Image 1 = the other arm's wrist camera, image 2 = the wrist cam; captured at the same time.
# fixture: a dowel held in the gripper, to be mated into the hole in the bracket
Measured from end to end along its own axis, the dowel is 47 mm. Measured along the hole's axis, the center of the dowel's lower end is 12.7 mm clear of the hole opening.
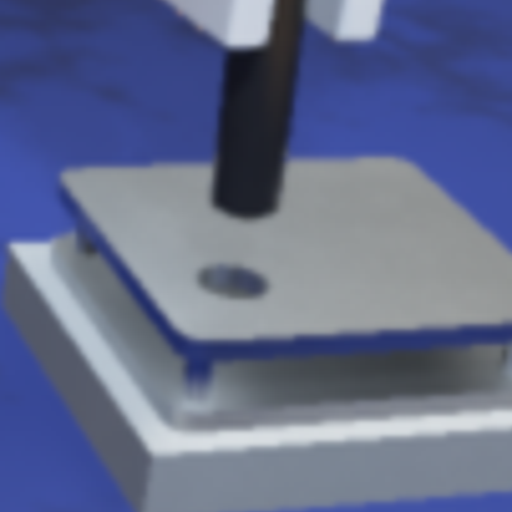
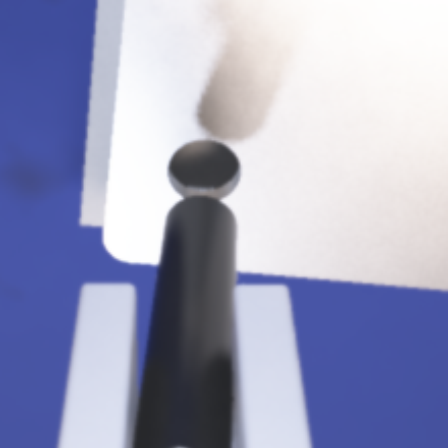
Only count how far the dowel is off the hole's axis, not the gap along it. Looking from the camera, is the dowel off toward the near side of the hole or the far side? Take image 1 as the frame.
Near side
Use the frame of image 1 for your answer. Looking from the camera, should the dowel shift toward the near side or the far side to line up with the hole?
Far side
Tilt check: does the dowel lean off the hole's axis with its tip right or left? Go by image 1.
Right
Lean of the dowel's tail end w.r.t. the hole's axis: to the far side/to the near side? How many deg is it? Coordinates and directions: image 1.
Near side, 2°
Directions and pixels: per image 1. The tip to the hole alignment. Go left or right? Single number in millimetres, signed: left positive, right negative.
-0.1
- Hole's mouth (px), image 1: x=232, y=281
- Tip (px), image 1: x=245, y=205
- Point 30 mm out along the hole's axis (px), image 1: x=266, y=90
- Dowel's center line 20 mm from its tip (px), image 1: x=260, y=75
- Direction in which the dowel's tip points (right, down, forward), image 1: [-0.02, 0.82, 0.58]
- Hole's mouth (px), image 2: x=204, y=171
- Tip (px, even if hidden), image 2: x=200, y=224
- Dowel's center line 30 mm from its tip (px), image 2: x=188, y=375
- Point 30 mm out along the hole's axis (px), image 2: x=208, y=299
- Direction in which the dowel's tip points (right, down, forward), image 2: [0.08, -0.37, 0.92]
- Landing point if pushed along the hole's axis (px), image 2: x=199, y=176
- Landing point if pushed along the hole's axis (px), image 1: x=231, y=284
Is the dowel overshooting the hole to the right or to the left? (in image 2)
left
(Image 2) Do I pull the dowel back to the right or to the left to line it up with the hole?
right
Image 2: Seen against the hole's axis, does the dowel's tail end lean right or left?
Left
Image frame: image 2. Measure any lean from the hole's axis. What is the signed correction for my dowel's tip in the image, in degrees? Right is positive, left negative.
-4°
